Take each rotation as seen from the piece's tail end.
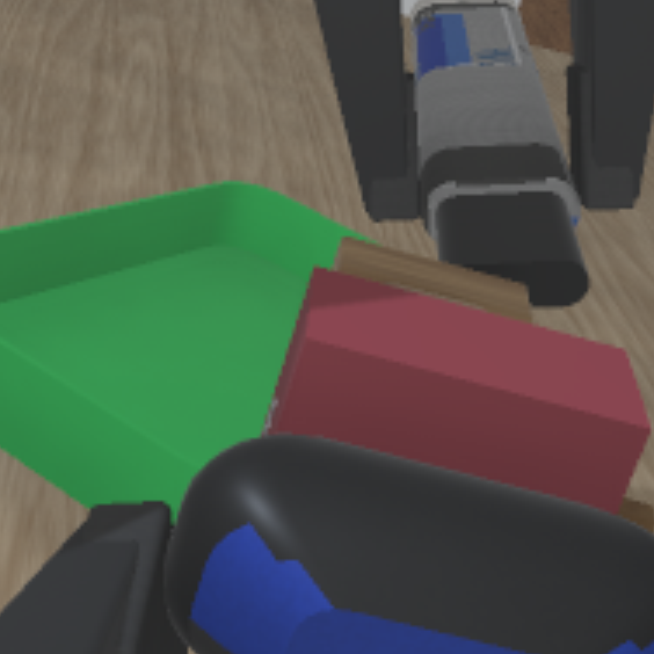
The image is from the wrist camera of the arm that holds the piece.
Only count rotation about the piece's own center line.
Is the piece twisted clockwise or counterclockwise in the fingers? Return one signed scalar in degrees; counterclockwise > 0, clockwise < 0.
-20
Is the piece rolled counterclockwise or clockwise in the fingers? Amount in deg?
clockwise, 20°
